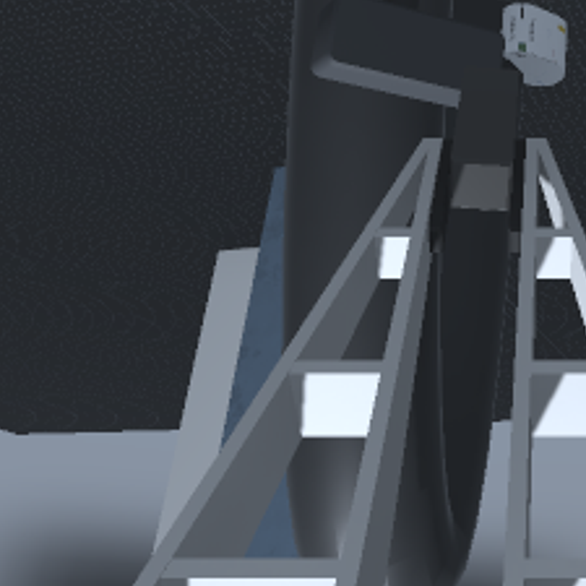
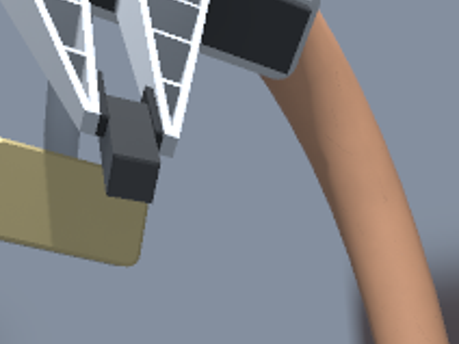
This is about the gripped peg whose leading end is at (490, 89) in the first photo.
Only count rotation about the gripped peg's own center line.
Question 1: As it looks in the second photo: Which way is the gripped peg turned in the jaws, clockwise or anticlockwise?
Anticlockwise
